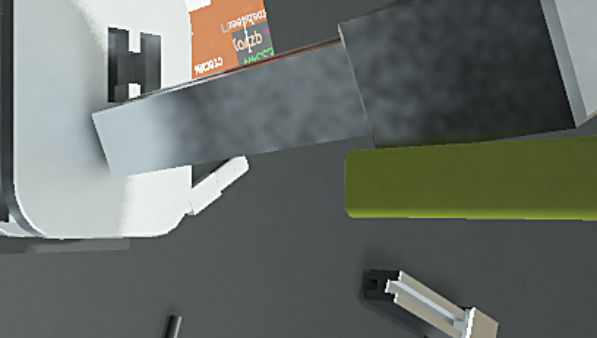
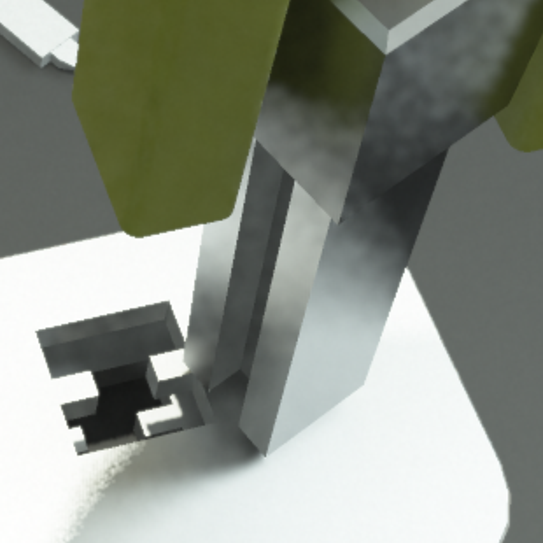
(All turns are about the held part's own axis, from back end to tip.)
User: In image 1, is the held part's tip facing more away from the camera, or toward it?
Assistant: away
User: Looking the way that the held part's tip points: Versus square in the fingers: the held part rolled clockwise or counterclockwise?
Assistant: counterclockwise
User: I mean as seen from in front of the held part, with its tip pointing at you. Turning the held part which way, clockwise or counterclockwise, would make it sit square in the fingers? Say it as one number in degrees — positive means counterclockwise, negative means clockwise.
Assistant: +21
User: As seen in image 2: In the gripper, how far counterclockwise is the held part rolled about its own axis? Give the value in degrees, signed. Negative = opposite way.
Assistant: +21
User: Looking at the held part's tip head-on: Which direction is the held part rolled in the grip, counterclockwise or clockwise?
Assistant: clockwise
